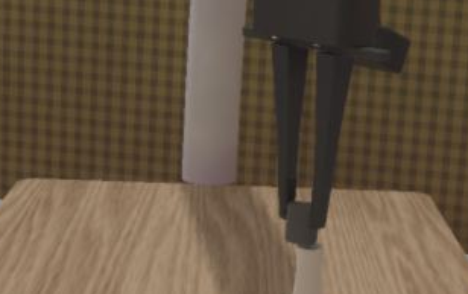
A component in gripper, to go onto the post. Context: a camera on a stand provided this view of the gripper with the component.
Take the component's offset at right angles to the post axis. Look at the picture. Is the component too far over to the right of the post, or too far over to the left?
left

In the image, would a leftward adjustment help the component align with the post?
No

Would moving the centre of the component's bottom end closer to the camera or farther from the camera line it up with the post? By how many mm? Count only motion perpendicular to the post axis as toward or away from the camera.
Can't tell exactly from this view: somewhere between 7.0 mm closer and 6.0 mm farther. I'd look again from closer, or from another side.

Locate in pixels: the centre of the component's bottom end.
(300, 240)

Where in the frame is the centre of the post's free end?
(310, 246)

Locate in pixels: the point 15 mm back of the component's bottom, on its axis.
(302, 216)

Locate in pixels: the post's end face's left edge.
(297, 245)

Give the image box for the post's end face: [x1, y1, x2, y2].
[297, 242, 323, 250]

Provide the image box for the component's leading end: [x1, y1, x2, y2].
[284, 235, 316, 244]

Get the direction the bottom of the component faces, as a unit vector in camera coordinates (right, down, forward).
[-0.10, 0.99, 0.12]

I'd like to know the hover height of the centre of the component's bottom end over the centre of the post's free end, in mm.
1.9

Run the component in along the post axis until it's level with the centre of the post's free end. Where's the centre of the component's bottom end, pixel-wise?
(300, 243)

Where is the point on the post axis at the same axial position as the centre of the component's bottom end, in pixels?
(310, 243)

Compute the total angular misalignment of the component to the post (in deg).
3
